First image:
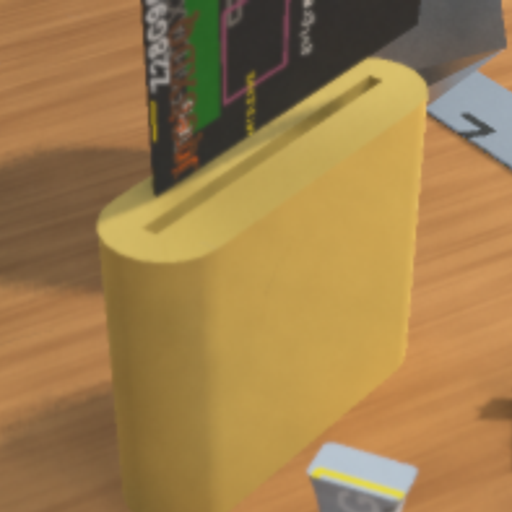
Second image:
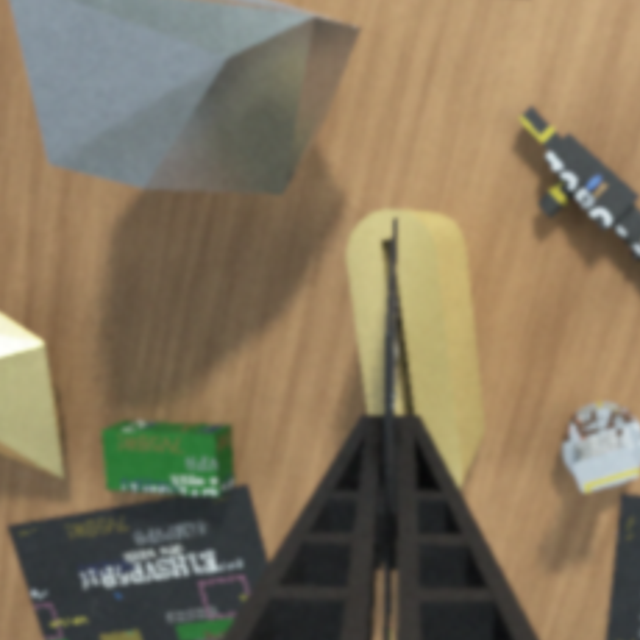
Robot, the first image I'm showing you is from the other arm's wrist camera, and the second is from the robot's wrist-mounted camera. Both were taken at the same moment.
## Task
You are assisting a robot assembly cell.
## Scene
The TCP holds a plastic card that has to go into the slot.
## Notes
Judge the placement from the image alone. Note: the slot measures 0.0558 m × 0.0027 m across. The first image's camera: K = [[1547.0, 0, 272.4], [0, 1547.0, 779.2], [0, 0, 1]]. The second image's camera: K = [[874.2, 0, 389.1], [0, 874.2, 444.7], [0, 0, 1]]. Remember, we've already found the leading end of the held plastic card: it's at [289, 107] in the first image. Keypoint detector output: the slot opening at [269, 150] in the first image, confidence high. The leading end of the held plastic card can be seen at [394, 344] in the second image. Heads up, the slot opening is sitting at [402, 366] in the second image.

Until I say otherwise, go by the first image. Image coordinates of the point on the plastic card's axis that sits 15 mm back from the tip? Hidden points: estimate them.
[293, 23]
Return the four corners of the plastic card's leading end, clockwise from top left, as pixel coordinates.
[160, 190], [407, 26], [411, 29], [164, 194]
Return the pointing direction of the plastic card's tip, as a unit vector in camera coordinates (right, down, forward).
[-0.02, 0.41, 0.91]
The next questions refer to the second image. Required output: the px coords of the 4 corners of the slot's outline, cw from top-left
[380, 239], [392, 237], [424, 486], [412, 487]
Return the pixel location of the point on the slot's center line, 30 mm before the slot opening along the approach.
[372, 391]
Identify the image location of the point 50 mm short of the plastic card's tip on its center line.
[391, 432]
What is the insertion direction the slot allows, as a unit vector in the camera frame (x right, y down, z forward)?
[0.21, -0.24, 0.95]
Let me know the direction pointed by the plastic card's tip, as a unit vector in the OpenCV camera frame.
[0.02, -0.39, 0.92]
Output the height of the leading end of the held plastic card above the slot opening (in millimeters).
4.3 mm
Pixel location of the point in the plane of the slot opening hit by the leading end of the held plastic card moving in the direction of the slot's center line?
[398, 342]
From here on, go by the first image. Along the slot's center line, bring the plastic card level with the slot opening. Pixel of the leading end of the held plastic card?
[289, 134]
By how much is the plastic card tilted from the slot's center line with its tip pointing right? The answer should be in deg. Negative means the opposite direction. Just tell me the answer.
-1
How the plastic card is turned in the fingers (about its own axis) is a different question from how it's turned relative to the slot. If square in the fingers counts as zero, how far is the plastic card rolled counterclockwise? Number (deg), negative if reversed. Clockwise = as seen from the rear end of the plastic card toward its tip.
0
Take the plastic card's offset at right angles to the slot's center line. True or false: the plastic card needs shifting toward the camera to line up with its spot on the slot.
True
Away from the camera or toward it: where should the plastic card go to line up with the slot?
Toward it
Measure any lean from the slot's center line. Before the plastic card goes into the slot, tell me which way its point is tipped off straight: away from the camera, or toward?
Away
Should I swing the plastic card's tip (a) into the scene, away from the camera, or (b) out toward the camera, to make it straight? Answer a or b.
b
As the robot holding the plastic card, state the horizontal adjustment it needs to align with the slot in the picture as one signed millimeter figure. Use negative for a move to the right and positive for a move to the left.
+3.1 mm
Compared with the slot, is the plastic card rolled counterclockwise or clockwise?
Clockwise
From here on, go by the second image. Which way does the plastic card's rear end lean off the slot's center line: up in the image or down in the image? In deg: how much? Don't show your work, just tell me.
Down, 9°
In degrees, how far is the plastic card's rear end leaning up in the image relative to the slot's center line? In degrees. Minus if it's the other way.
-9
